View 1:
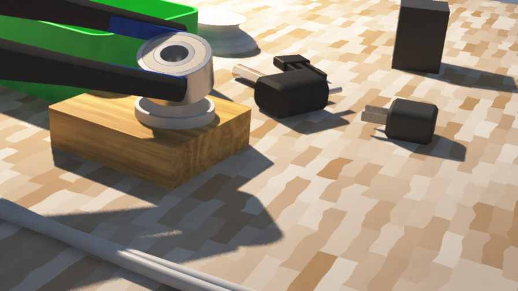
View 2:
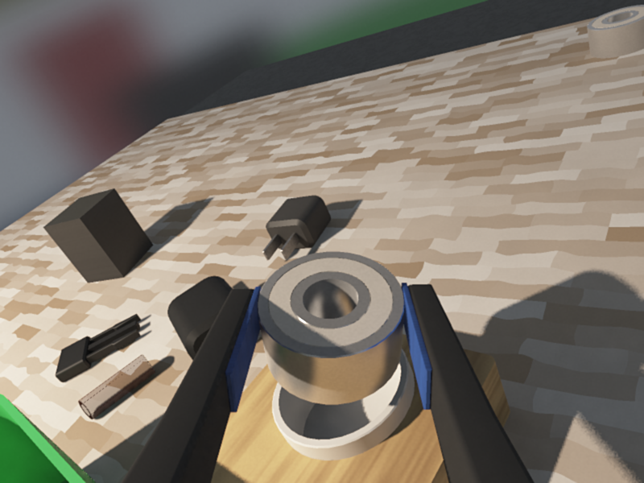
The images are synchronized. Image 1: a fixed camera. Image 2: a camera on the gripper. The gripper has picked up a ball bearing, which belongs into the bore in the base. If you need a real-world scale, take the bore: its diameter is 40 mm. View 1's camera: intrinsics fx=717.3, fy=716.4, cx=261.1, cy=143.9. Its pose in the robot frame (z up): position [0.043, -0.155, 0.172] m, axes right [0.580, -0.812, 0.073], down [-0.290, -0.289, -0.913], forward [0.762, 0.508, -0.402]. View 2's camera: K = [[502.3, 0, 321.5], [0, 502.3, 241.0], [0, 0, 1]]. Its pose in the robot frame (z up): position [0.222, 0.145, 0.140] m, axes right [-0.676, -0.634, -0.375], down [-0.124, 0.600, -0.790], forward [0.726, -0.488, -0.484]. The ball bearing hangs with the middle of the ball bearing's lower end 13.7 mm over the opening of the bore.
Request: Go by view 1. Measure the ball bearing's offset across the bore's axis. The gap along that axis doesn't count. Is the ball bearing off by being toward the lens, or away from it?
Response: Toward the lens, 3.8 mm.
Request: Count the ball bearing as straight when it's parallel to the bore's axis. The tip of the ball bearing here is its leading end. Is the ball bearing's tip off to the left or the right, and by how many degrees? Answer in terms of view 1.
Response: The right, 6.6°
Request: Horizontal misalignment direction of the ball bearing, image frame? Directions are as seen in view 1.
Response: right
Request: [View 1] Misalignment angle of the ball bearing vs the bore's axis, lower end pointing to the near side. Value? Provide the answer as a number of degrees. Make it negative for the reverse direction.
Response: -19.3
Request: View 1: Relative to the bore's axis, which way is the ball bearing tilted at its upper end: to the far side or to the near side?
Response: near side
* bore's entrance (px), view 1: (175, 103)
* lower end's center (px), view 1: (177, 82)
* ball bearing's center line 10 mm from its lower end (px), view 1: (176, 67)
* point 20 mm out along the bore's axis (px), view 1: (176, 69)
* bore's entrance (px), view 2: (337, 381)
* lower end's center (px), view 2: (333, 345)
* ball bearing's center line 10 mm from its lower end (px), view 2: (331, 322)
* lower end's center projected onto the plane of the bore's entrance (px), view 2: (349, 375)
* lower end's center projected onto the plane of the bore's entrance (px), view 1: (177, 106)
